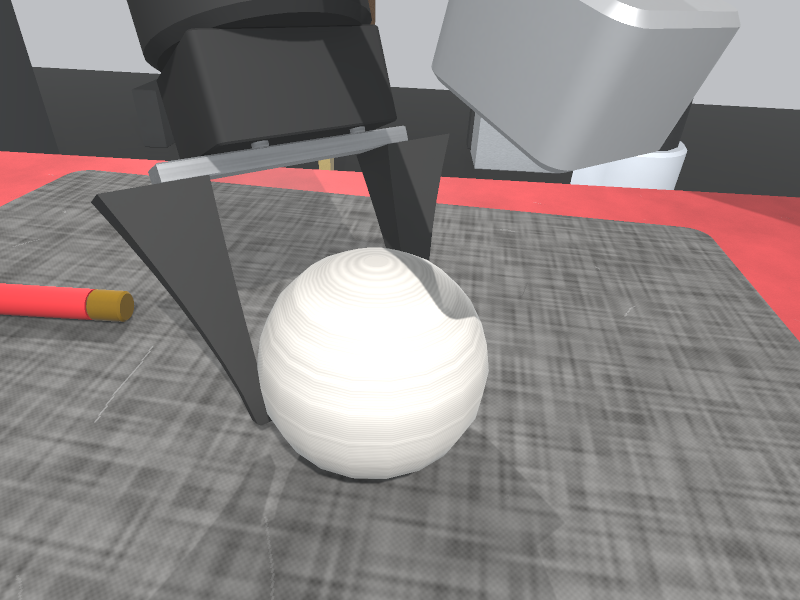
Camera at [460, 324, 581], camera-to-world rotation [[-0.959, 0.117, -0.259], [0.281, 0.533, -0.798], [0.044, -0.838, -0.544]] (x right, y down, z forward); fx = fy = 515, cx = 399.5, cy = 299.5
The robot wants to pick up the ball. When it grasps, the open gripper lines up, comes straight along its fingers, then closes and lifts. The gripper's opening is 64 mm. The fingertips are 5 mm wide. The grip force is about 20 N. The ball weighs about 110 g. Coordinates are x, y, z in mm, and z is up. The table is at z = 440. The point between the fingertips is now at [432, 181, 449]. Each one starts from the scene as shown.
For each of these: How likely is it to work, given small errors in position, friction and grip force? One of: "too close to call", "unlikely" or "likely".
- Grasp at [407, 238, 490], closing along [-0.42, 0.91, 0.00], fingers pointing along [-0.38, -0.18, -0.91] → unlikely
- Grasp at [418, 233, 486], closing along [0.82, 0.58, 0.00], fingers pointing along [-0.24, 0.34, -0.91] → unlikely
